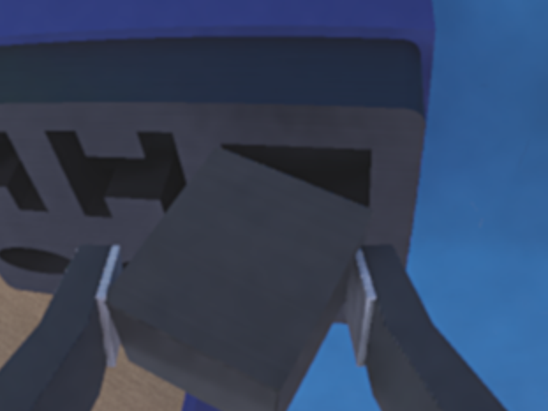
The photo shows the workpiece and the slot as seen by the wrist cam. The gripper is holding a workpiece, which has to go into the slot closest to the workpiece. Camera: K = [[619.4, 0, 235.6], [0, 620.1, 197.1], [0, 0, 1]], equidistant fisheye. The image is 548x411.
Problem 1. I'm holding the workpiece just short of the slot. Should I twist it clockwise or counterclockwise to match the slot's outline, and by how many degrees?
Counterclockwise, 8 degrees.
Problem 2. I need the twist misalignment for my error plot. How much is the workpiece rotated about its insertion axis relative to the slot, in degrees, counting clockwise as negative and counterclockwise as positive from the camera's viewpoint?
-8°
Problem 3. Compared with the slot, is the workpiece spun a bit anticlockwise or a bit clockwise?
clockwise
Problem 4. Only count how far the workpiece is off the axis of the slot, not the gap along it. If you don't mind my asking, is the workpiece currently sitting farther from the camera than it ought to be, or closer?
closer
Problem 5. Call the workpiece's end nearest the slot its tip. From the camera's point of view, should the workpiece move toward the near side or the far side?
Toward the far side.
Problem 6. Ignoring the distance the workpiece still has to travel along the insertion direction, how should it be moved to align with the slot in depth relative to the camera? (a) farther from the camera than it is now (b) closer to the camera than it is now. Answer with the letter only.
a
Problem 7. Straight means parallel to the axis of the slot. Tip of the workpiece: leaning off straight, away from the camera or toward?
Toward
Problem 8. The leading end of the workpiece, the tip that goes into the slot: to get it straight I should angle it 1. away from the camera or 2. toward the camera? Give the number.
1
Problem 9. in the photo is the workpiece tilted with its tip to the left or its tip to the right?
right
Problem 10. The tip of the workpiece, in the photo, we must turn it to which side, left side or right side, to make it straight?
left
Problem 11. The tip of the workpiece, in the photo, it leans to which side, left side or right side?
right
